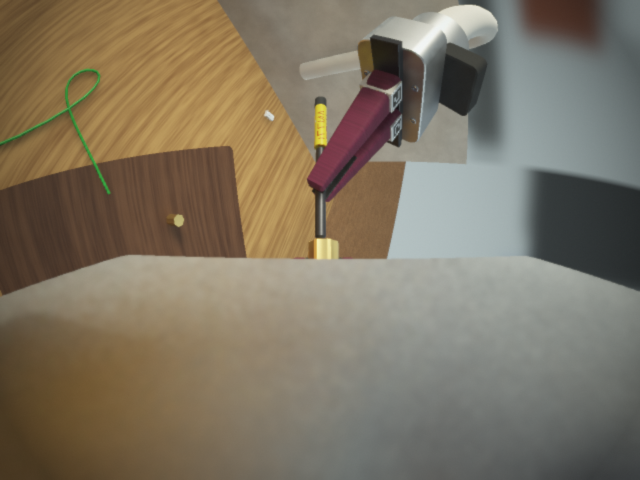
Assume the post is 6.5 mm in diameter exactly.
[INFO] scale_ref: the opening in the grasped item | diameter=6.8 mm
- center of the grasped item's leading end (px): [323, 242]
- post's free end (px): [320, 239]
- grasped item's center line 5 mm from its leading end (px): [323, 251]
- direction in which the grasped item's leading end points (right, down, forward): [0.00, -0.95, 0.31]
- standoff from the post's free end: 5.1 mm
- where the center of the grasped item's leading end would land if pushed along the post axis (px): [323, 233]
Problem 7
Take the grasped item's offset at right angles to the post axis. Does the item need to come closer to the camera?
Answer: No.
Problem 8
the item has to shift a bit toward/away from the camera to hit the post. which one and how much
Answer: away, 9.8 mm
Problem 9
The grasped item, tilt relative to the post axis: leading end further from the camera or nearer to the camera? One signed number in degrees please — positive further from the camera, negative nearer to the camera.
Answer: 0.0
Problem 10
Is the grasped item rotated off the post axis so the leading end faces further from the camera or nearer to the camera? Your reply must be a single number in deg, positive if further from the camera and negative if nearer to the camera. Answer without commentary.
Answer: 0.0
